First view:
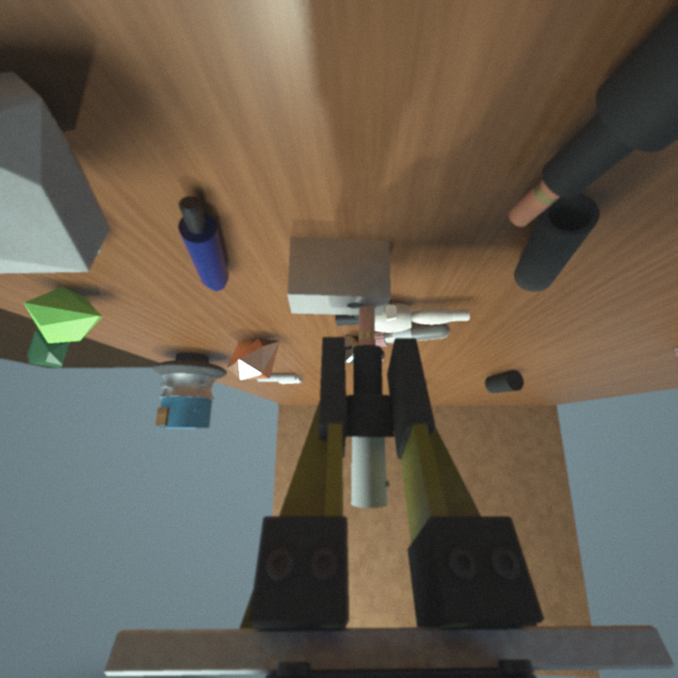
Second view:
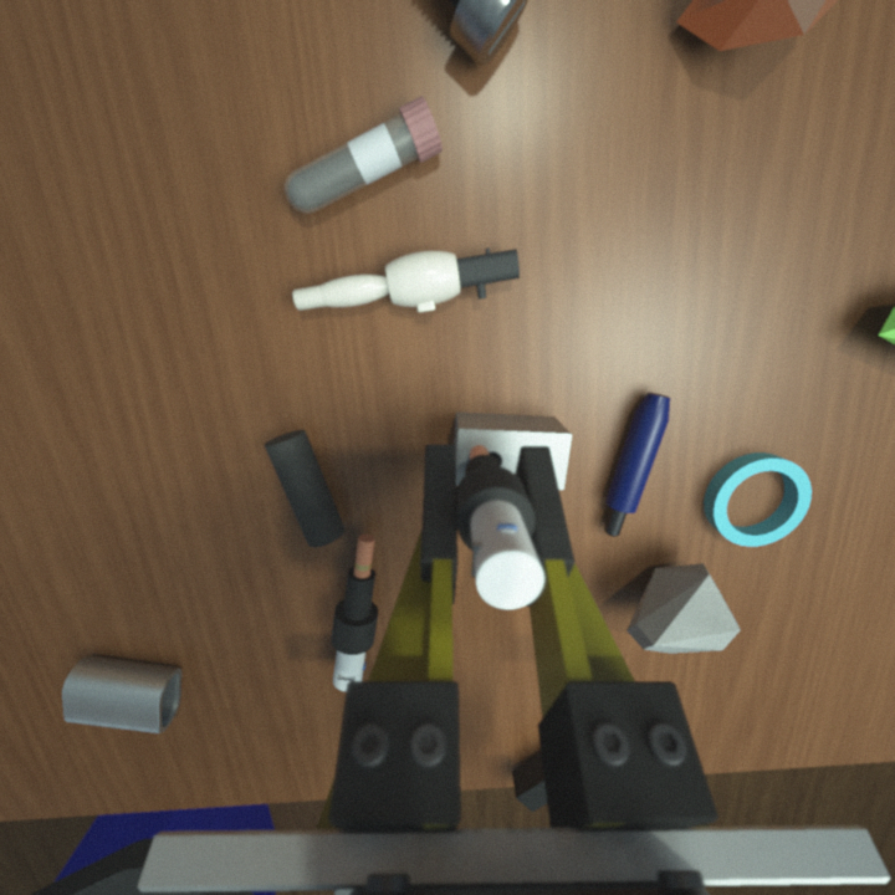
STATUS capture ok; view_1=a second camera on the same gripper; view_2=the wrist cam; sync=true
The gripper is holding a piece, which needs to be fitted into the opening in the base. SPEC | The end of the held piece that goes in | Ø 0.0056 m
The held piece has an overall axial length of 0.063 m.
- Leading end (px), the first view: [366, 308]
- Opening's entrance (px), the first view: [355, 305]
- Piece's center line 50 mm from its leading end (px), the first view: [368, 460]
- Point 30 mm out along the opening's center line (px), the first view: [356, 393]
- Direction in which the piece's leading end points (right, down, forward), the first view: [0.01, -0.96, 0.26]
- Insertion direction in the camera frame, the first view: [0.01, -0.96, 0.26]
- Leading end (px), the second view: [479, 453]
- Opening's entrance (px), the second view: [492, 461]
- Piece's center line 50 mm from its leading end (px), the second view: [500, 541]
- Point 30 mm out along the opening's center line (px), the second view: [506, 505]
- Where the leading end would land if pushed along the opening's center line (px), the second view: [479, 453]
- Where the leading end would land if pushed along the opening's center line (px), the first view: [366, 308]

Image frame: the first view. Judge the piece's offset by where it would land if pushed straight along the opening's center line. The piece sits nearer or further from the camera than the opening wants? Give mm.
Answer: Further, 2.7 mm.

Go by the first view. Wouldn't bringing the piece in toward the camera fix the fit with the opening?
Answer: Yes

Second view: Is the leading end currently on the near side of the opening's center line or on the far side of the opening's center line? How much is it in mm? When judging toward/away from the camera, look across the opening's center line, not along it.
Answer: Near side, 3.4 mm

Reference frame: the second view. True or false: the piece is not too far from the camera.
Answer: True
